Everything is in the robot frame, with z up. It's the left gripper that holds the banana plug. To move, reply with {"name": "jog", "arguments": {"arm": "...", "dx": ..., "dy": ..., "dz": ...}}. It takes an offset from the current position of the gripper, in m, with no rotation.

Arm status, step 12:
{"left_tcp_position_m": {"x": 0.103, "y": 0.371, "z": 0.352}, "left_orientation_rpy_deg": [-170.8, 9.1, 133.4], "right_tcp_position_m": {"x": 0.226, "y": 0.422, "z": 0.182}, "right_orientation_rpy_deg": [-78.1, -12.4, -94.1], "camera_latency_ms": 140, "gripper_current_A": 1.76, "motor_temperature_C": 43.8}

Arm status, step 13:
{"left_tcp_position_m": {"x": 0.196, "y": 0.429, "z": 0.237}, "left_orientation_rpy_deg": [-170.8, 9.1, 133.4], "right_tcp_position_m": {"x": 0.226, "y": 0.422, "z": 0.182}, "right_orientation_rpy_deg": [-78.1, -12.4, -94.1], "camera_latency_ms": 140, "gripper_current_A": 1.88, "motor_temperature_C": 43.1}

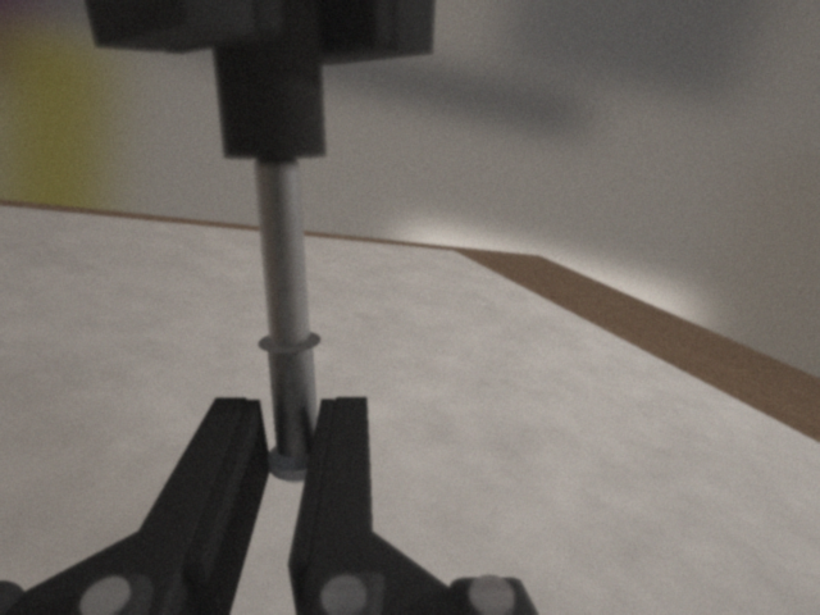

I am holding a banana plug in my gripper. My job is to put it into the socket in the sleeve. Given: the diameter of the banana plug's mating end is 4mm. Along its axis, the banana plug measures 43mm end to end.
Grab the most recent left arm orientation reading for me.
[-170.8, 9.1, 133.4]
